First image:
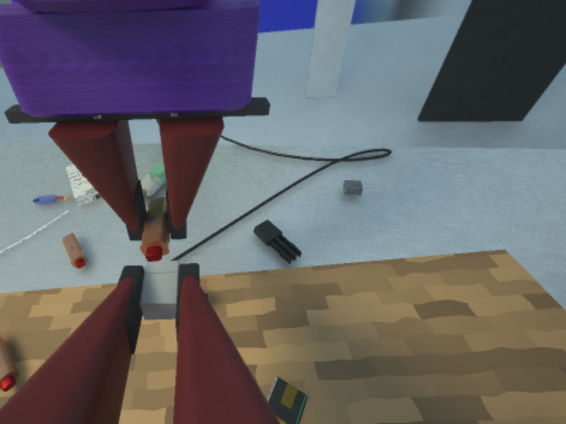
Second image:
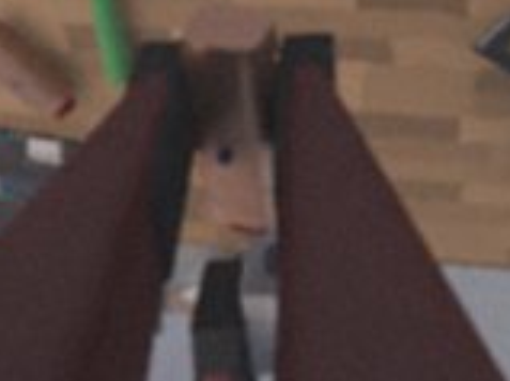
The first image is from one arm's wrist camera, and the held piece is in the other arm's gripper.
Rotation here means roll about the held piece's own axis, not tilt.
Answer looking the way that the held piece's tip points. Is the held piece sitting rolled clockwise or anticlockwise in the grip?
Clockwise
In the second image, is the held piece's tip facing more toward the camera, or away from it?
Away
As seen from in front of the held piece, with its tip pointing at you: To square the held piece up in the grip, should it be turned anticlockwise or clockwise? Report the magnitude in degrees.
16.8° clockwise
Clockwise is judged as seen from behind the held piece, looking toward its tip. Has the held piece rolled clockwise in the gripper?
Yes
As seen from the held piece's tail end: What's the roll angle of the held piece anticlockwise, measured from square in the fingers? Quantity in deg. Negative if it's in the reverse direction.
-16.8
